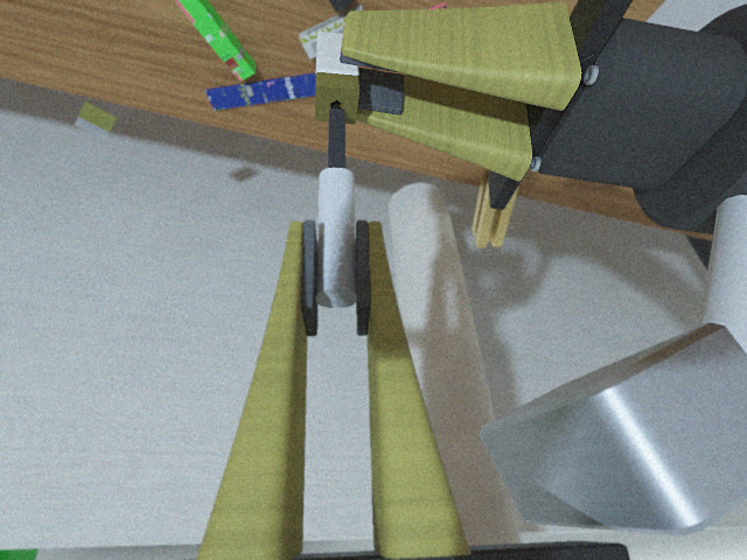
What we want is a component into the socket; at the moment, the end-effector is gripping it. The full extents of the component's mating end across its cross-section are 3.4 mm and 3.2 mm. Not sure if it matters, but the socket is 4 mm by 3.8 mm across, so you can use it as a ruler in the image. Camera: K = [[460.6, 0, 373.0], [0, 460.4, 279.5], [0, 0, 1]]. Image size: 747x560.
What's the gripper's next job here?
It's lined up and straight, so guide it straight in.
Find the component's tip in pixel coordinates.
(336, 105)
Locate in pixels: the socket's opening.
(336, 105)
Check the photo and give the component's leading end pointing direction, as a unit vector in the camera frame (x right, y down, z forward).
[-0.04, -0.88, 0.48]
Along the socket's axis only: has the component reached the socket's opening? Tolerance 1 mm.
yes
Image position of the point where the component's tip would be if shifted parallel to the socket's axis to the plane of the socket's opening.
(336, 105)
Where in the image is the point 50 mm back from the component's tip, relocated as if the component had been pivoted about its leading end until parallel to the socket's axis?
(337, 257)
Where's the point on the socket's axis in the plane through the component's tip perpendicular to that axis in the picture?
(336, 106)
